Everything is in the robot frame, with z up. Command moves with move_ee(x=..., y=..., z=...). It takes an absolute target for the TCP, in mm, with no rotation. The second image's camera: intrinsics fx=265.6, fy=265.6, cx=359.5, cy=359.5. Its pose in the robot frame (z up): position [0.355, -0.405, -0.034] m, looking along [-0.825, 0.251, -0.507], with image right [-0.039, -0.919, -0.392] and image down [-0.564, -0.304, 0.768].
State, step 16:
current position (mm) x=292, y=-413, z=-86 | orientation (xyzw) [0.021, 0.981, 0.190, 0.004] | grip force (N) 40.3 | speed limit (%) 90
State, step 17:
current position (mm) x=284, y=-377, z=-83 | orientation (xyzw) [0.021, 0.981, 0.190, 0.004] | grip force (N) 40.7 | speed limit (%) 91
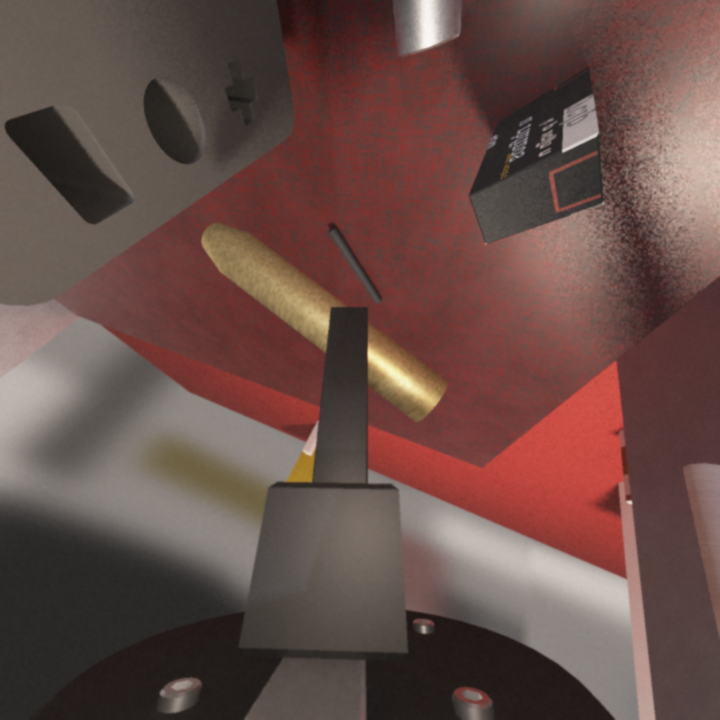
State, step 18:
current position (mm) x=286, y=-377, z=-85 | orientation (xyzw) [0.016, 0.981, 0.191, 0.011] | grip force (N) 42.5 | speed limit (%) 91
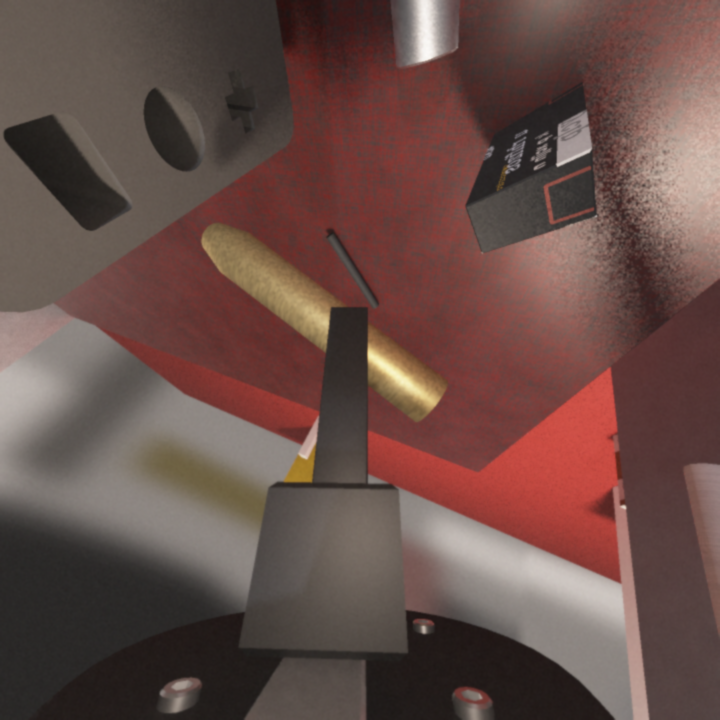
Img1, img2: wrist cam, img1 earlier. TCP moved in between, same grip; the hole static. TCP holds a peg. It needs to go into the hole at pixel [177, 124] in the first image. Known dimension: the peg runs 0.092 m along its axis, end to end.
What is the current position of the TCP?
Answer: x=286, y=-377, z=-85

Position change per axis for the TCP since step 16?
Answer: x=-6, y=36, z=1
